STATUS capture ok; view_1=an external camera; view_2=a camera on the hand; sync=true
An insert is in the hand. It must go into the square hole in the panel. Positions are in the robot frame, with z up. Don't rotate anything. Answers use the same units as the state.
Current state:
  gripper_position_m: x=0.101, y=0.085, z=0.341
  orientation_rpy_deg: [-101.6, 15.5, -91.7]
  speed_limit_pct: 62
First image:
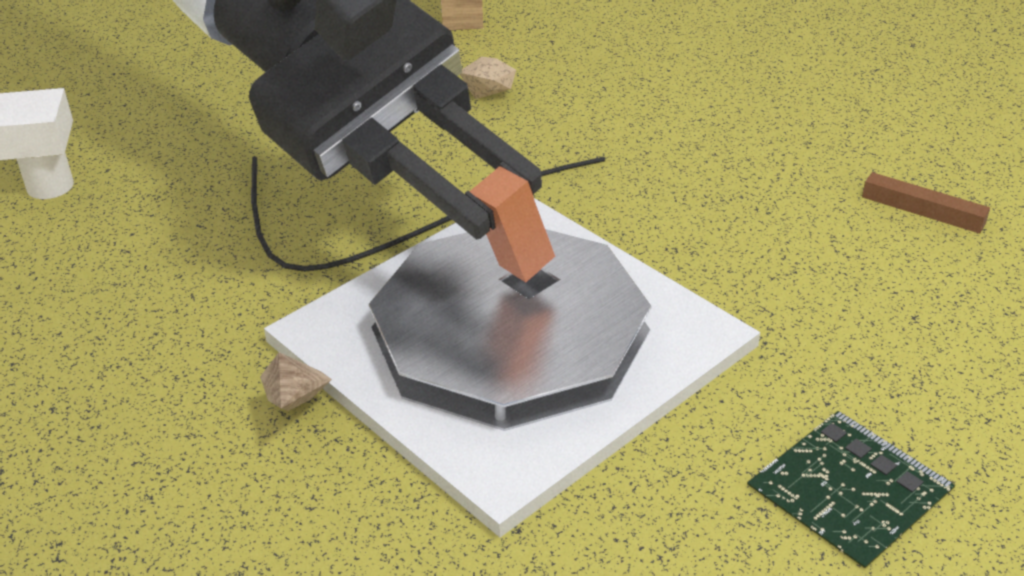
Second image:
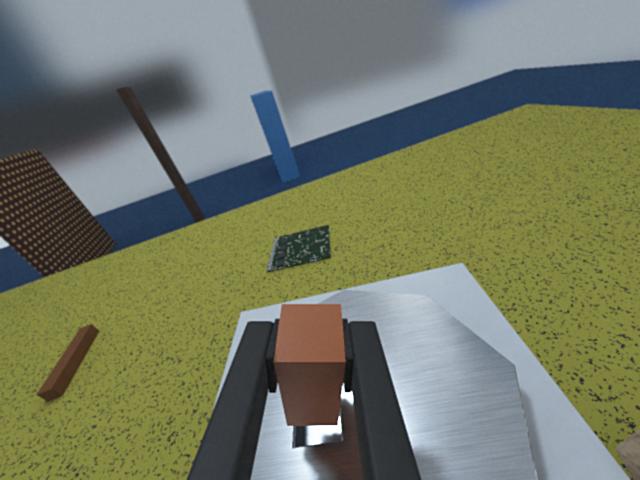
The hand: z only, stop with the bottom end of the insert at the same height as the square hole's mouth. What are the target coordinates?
x=0.101, y=0.085, z=0.327

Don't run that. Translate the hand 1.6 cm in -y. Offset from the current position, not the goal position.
x=0.000, y=-0.016, z=0.000
